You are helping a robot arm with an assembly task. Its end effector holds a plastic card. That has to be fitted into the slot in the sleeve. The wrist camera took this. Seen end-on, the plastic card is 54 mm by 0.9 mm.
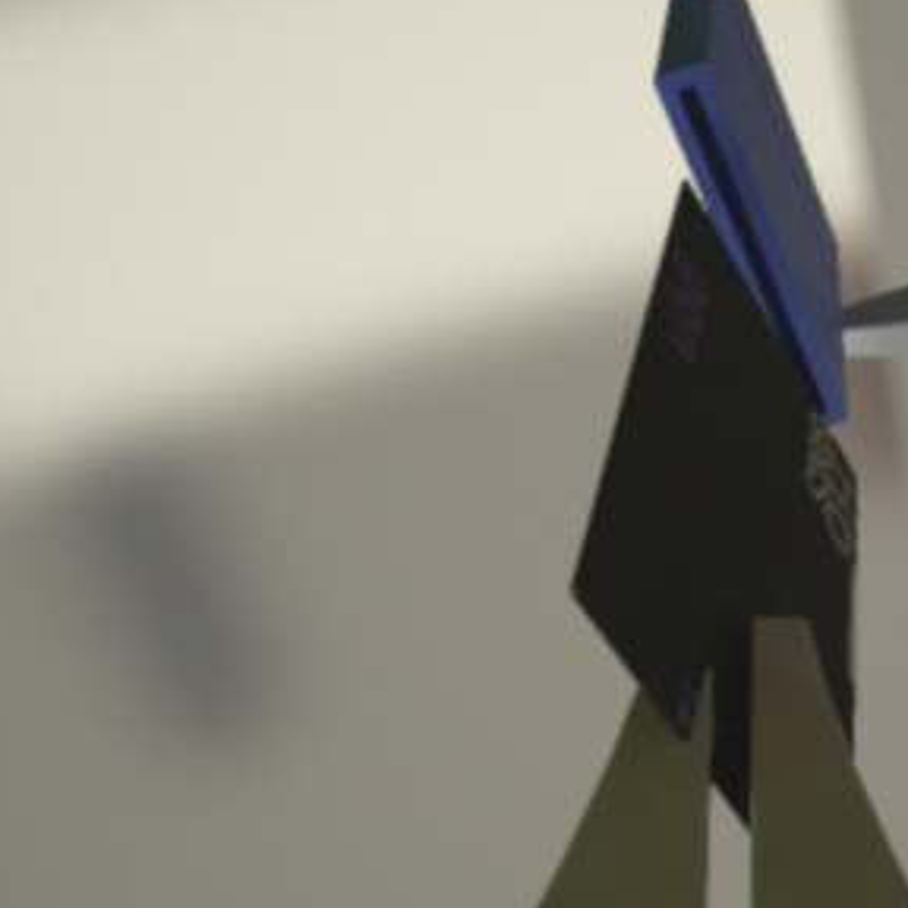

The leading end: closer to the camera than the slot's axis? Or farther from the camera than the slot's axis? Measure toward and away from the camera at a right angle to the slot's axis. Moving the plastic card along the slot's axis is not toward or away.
farther
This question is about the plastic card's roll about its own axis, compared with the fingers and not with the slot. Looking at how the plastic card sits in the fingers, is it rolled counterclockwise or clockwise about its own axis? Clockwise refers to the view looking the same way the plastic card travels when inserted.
counterclockwise
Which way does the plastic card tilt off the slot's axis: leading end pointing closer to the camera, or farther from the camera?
farther
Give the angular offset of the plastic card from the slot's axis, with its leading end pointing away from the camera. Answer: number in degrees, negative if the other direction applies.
3
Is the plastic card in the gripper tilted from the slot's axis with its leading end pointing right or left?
right
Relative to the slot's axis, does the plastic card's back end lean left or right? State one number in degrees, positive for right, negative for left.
-3
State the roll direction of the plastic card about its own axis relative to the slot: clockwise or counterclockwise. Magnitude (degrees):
counterclockwise, 7°
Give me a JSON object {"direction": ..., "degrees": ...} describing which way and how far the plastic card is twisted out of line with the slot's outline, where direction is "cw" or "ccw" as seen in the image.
{"direction": "ccw", "degrees": 7}
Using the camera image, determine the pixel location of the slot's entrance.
(758, 265)
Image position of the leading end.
(775, 338)
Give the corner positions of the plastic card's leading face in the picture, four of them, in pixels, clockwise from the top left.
(686, 188), (692, 185), (854, 470), (848, 472)
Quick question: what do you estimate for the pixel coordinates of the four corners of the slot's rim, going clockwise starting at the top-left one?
(676, 91), (694, 84), (828, 412), (812, 417)
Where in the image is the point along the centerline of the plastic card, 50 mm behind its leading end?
(751, 555)
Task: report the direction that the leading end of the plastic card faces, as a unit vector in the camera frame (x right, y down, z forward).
[0.07, -0.59, 0.81]
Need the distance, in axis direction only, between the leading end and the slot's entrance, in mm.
5.9 mm
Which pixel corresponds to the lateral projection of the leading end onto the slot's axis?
(758, 286)
